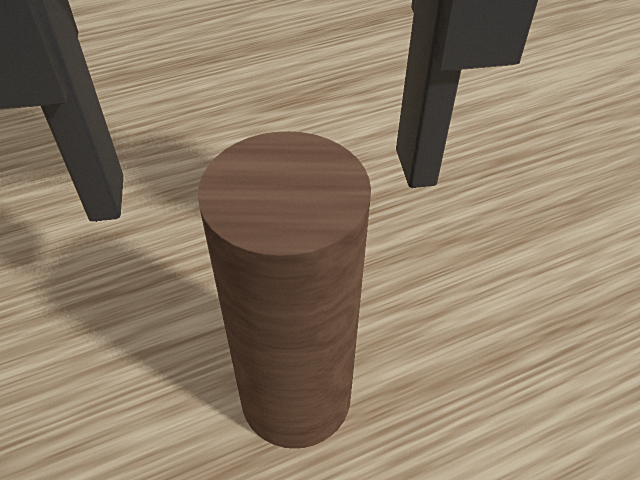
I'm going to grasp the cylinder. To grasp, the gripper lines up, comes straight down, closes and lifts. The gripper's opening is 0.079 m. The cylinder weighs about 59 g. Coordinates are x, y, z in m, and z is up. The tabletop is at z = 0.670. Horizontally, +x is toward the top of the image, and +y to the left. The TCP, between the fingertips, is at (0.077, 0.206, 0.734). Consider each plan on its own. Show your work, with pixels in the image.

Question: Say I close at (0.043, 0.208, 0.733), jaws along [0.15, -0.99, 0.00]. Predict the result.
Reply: Open fingertips: (89, 302) and (406, 264)
Their height above the table: 0.063 m
Way in: clear.
The fingers overlap it by 0.033 m from their tips.
Width at the pads: 0.039 m
Once gripped, the pads press on it head-on.
Weight: about 59 g
Center of mass: (291, 314), 0.001 m horizontally from the middle of where it's gripped
The pads can hold that.
Answer: It's held firmly, and lifts cleanly.

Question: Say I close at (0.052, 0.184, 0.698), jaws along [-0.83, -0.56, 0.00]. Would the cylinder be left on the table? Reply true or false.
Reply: Open fingertips: (272, 243) and (425, 430)
Their height above the table: 0.028 m
Way in: clear.
The fingers overlap it by 0.069 m from their tips.
Width at the pads: 0.033 m
Once gripped, the pads press on it about 10° from head-on.
Weight: about 59 g
Center of mass: (291, 314), 0.014 m horizontally from the middle of where it's gripped
The pads can hold that.
Answer: false

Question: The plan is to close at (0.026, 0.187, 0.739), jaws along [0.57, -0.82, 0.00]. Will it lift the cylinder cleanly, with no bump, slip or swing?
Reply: Open fingertips: (176, 421) and (465, 250)
Their height above the table: 0.069 m
Way in: clear.
The fingers overlap it by 0.027 m from their tips.
They meet a corner or a slope.
That's too steep for friction to hold.
Answer: No.

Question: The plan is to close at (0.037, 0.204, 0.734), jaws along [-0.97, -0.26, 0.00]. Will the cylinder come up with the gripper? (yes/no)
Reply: Open fingertips: (237, 187) and (306, 456)
Their height above the table: 0.064 m
Way in: clear.
The fingers overlap it by 0.032 m from their tips.
Width at the pads: 0.037 m
Once gripped, the pads press on it head-on.
Weight: about 59 g
Center of mass: (291, 314), 0.007 m horizontally from the middle of where it's gripped
The pads can hold that.
Answer: yes

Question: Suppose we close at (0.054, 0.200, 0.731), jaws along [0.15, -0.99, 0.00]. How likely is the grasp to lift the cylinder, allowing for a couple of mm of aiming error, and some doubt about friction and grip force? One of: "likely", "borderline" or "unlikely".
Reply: Open fingertips: (131, 271) and (429, 237)
Their height above the table: 0.061 m
Way in: clear.
The fingers overlap it by 0.036 m from their tips.
Width at the pads: 0.035 m
Once gripped, the pads press on it about 10° from head-on.
Weight: about 59 g
Center of mass: (291, 314), 0.011 m horizontally from the middle of where it's gripped
The pads can hold that.
Answer: likely

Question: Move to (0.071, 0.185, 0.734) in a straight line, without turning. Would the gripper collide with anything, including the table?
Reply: Path of the gripper's tip: (265, 184) to (340, 200)
Height above the table: 0.064 m to 0.064 m
Nothing is in the way.
Answer: No.

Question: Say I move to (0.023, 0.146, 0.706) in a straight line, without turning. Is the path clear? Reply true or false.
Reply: Path of the gripper's tip: (265, 184) to (489, 406)
Height above the table: 0.064 m to 0.036 m
After 0.041 m, a finger hits the cylinder at (211, 254).
Answer: false

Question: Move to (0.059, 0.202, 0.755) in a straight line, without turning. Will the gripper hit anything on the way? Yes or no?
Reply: Path of the gripper's tip: (265, 184) to (273, 175)
Height above the table: 0.064 m to 0.085 m
Nothing is in the way.
Answer: No
